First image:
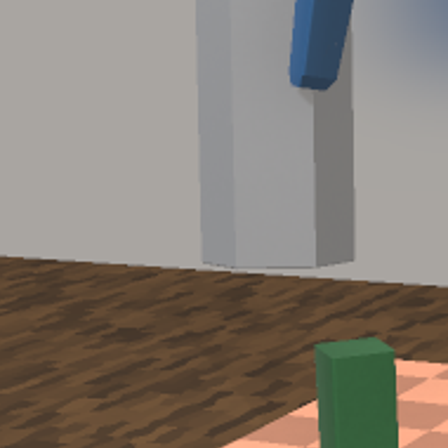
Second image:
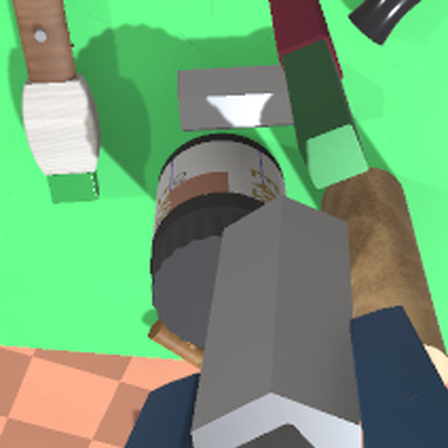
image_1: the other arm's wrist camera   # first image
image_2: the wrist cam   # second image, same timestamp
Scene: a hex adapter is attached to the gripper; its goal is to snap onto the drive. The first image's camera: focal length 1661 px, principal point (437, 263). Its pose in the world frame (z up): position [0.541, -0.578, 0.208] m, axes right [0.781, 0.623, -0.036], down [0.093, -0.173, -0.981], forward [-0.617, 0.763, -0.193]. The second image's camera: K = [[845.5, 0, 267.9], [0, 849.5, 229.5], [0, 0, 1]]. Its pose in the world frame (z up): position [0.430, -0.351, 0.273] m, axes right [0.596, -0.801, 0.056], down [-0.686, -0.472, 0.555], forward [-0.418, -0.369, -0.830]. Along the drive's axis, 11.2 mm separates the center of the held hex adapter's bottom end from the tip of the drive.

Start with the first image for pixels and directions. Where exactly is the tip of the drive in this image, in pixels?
(354, 347)

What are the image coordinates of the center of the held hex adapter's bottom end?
(278, 262)

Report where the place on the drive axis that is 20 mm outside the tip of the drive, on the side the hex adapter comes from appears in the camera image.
(347, 210)

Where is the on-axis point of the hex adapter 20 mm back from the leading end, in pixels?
(276, 126)

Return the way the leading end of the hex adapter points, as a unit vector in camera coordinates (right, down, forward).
[0.01, 1.00, 0.10]

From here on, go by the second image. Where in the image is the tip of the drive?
(333, 157)

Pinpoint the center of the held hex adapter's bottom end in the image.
(287, 254)

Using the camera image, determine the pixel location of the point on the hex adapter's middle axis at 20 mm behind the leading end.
(284, 333)

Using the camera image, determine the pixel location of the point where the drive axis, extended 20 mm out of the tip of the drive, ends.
(349, 223)

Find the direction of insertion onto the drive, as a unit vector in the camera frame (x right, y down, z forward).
[-0.06, -0.55, 0.83]

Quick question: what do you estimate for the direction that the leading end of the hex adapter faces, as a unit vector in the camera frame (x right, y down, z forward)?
[0.04, -0.54, 0.84]

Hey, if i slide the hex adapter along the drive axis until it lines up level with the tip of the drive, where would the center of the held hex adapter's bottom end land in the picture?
(283, 216)

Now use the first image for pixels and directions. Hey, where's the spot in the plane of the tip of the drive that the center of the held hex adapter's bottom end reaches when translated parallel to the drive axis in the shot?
(282, 336)

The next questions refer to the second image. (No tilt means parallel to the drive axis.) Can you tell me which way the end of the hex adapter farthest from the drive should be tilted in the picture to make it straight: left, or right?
Right

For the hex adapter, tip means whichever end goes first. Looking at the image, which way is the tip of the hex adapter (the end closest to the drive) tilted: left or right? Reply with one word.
right

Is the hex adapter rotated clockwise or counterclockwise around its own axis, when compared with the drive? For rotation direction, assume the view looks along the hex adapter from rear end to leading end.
counterclockwise

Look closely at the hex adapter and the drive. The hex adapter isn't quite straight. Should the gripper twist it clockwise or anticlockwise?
clockwise

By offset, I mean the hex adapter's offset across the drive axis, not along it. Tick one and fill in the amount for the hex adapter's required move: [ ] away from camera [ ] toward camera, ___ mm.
Toward camera, 9.7 mm

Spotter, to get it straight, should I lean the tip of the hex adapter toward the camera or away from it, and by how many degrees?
Toward the camera, 2°

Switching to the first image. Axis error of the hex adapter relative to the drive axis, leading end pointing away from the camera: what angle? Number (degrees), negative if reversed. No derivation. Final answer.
-5

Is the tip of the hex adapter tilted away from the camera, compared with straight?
No

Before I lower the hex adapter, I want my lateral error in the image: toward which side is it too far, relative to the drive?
The left.
